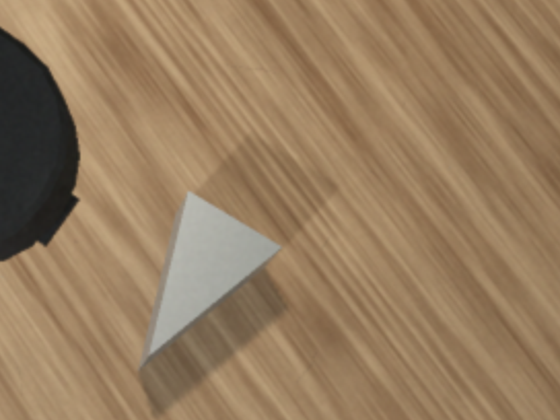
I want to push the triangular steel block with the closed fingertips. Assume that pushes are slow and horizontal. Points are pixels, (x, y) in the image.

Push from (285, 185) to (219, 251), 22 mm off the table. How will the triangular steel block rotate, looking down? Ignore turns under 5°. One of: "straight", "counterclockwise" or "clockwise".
straight
